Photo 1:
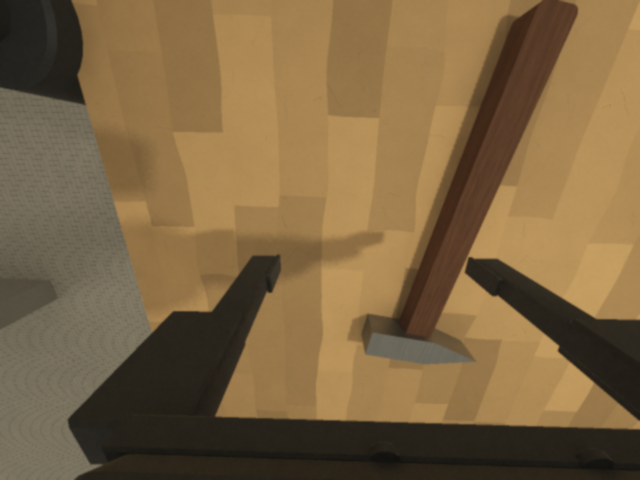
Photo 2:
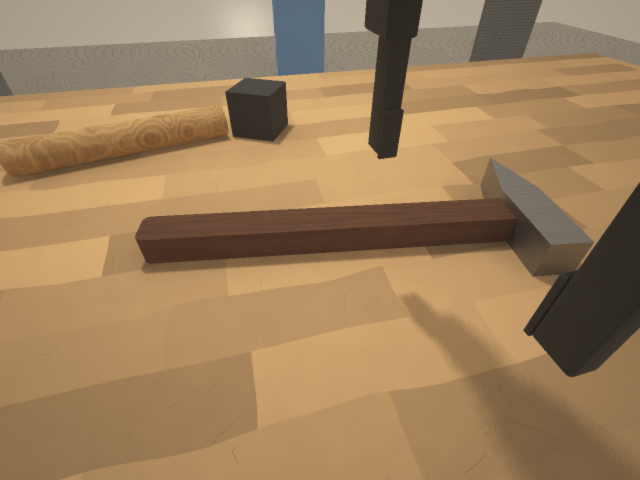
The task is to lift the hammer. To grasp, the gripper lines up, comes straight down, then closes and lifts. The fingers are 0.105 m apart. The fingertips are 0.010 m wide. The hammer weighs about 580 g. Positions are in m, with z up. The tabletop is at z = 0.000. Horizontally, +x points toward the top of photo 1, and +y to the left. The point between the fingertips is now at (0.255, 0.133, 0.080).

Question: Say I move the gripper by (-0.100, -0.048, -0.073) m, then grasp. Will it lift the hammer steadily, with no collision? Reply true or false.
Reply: true
